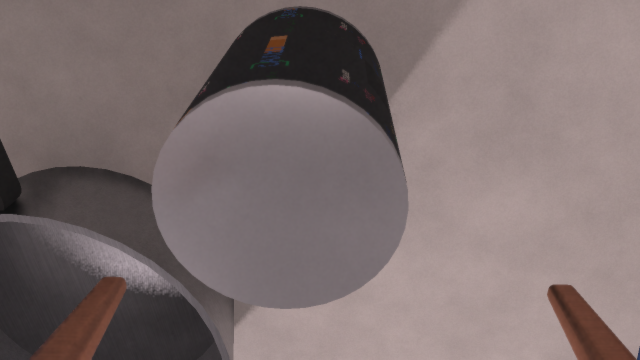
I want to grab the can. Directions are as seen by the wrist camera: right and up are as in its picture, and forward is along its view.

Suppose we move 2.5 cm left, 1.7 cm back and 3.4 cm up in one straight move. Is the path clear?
Yes
